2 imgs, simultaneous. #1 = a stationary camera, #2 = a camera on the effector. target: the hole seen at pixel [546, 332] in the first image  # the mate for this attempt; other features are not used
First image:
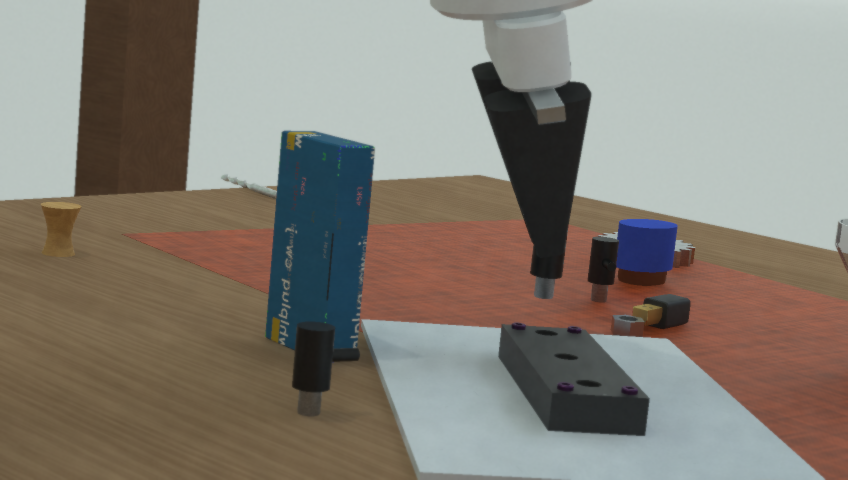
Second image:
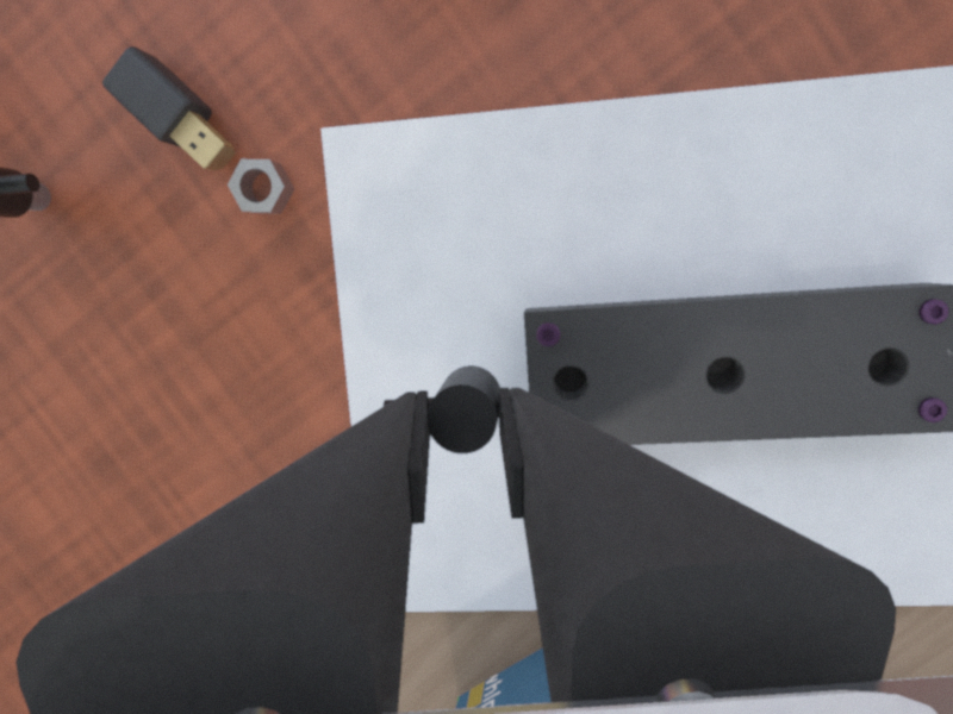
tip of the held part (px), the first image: [543, 296]
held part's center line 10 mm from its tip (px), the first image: [546, 271]
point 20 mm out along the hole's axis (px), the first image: [552, 281]
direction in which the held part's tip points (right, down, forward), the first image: [-0.10, 0.97, 0.23]
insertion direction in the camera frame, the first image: [-0.10, 0.98, 0.17]
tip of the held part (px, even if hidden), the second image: [474, 386]
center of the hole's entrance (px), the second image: [570, 383]
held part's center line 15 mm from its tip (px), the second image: [468, 401]
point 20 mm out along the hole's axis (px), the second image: [572, 402]
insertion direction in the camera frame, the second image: [0.10, -0.13, 0.99]
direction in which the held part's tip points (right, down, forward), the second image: [0.05, -0.13, 0.99]
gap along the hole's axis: 0.94 cm
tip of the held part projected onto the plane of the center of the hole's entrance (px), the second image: [479, 378]
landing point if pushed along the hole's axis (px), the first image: [540, 320]
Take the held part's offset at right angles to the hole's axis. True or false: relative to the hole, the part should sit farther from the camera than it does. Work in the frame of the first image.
False
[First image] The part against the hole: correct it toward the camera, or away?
toward the camera
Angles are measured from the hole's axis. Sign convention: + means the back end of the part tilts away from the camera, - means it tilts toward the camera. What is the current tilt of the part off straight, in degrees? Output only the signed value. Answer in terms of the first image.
-3
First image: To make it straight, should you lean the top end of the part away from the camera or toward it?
away
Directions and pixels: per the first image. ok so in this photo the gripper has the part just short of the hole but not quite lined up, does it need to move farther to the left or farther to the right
farther to the right
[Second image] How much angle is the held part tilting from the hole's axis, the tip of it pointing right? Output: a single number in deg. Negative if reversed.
-3
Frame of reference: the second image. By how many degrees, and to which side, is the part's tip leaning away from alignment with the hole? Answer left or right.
3 degrees, left
